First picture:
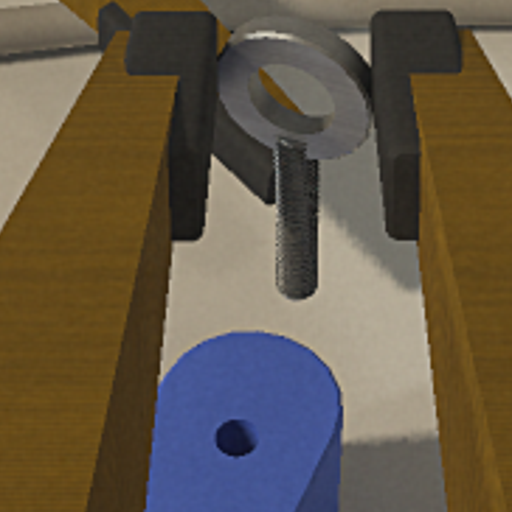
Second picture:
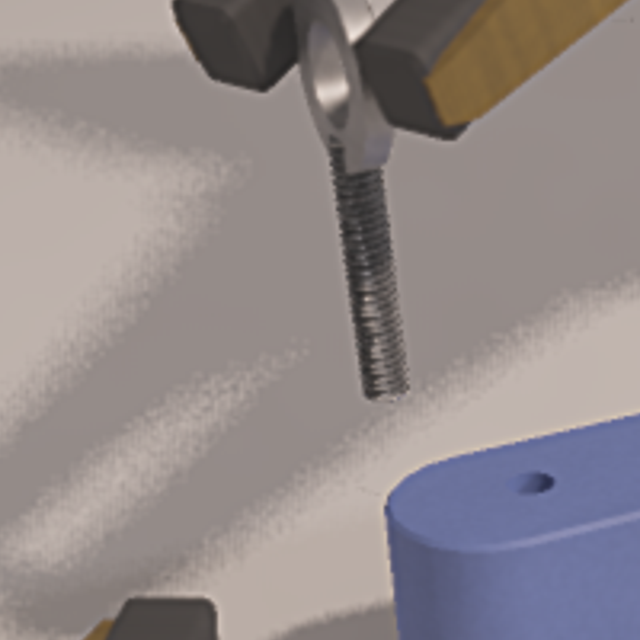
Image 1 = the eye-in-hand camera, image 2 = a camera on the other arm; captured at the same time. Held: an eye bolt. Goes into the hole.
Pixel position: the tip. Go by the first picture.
[297, 285]
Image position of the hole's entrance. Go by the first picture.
[236, 437]
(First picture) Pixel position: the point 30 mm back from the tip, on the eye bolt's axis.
[296, 56]
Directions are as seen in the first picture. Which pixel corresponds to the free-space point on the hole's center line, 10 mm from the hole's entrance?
[235, 378]
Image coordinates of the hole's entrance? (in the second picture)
[530, 483]
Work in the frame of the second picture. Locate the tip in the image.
[386, 392]
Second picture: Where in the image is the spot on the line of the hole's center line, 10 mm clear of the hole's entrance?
[523, 374]
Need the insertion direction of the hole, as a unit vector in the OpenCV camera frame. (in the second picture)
[0.05, 0.84, 0.53]
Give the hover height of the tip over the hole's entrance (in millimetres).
10.6 mm
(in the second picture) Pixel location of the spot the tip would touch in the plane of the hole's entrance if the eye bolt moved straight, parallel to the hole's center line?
[398, 508]
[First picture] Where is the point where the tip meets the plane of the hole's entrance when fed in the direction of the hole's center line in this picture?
[296, 350]
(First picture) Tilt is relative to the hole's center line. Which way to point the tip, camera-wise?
Away from the camera.
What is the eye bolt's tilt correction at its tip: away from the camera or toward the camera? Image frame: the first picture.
The tip needs 2° away from the camera.
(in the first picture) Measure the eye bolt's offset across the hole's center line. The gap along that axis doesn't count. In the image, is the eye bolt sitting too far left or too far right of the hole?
Right
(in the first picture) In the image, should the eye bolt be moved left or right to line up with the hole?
Left
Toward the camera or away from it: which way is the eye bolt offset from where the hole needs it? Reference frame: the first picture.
Away
